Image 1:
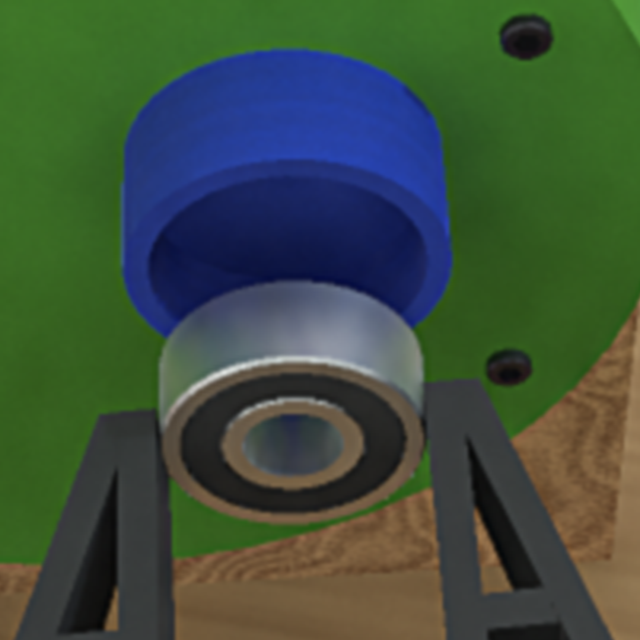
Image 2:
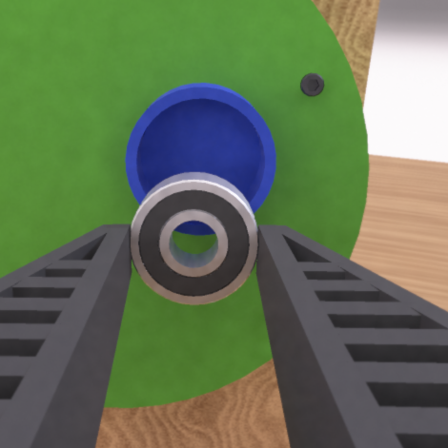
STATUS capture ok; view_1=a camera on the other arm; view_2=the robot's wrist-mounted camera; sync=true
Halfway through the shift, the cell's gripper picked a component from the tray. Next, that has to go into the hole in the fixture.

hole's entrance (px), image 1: (288,268)
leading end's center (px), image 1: (291,368)
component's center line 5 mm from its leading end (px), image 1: (292,415)
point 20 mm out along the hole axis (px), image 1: (297,472)
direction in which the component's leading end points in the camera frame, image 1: [-0.08, -0.73, 0.67]
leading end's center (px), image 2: (194,231)
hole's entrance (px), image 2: (200,163)
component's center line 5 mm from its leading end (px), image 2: (194,239)
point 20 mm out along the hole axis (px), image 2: (200,189)
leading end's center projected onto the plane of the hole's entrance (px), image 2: (194,230)
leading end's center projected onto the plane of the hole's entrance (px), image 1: (291,362)

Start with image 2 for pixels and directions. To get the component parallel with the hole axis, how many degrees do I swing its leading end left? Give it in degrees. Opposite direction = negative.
1

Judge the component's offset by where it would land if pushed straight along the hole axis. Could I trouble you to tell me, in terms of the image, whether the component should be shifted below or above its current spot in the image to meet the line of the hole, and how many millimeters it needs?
Above, 12 mm

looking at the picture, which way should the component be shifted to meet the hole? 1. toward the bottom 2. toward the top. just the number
2

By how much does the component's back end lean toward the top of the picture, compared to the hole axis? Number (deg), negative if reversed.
3

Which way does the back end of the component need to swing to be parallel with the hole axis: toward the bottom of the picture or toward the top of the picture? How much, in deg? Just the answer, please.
3° down

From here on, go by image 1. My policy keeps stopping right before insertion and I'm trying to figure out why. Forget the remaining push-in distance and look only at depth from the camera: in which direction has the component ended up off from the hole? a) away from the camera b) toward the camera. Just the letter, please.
a
